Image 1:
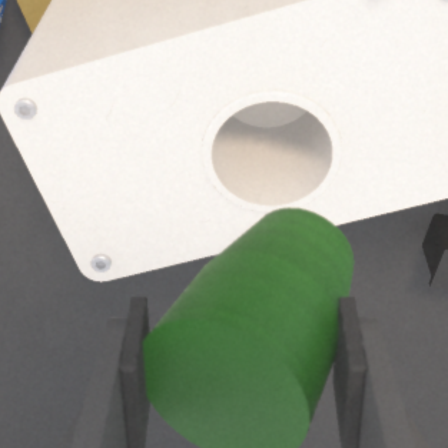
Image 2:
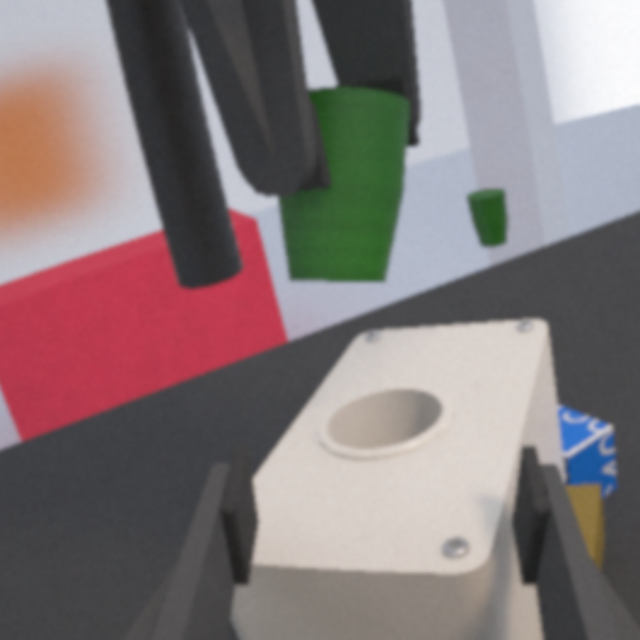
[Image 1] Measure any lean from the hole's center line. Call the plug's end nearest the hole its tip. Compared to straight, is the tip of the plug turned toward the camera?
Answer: No
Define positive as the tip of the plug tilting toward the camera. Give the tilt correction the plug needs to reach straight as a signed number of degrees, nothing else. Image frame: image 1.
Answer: 2
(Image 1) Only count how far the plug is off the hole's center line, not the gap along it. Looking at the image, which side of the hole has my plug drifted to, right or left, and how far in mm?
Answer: Right, 4.1 mm
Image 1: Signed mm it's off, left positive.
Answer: -4.1 mm
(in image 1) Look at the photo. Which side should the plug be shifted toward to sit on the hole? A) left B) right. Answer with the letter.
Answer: A
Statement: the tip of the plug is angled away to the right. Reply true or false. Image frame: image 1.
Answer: true
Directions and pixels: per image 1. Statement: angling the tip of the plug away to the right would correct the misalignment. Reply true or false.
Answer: false
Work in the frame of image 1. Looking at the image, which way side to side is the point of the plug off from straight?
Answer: Right
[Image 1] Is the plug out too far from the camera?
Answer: Yes
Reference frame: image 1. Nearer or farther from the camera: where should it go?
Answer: nearer
